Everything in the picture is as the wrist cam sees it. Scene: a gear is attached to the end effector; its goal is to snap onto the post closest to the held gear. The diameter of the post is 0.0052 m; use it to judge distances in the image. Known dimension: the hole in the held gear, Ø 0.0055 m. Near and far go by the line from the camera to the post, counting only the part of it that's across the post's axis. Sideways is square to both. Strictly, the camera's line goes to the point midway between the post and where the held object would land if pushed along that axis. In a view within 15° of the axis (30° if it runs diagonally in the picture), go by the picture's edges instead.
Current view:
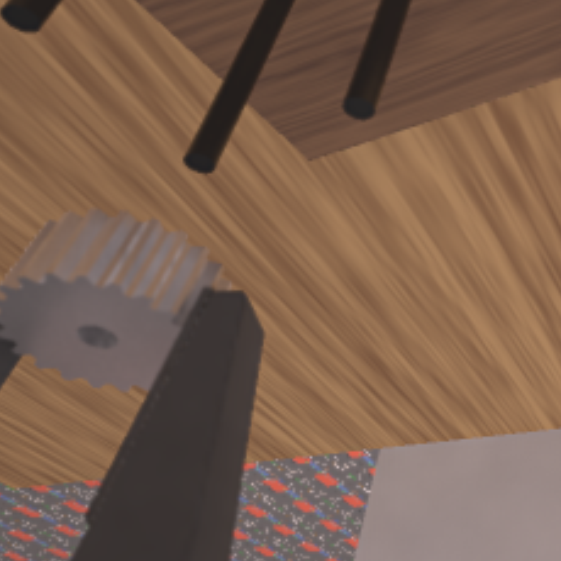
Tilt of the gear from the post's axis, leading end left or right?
Right
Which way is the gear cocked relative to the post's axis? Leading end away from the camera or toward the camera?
Away
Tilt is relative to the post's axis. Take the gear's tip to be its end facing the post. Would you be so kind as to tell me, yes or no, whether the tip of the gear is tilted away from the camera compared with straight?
Yes
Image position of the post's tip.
[199, 163]
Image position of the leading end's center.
[136, 272]
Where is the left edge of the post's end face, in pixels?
[183, 157]
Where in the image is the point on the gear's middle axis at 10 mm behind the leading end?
[106, 322]
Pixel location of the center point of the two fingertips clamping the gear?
[121, 306]
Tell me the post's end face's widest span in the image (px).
34 px
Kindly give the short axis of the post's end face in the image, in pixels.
18 px
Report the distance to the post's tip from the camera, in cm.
17.6 cm
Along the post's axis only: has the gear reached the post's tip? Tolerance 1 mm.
No
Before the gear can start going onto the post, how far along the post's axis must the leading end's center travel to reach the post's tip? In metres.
0.024 m
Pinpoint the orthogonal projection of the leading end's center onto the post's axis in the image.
[145, 272]
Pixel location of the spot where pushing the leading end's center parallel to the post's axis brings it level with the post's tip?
[191, 163]
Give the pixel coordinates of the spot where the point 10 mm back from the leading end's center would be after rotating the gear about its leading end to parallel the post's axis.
[109, 326]
